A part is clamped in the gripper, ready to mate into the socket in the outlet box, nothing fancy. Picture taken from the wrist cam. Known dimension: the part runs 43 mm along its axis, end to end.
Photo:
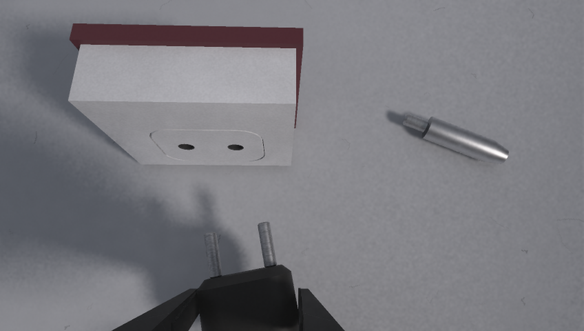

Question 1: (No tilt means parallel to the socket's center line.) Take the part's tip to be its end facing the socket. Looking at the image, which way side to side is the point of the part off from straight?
Left

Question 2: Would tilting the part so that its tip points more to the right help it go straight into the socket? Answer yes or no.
yes

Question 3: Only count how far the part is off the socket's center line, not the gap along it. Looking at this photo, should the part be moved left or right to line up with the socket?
It should be moved left.

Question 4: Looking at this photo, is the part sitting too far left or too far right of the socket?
It's sitting too far right.

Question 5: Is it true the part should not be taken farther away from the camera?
No

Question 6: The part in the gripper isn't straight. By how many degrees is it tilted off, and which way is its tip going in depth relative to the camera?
3°, tip toward the camera

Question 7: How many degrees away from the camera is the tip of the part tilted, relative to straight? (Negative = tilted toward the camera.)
-3°

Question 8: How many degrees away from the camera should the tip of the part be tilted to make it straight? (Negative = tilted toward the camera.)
3°
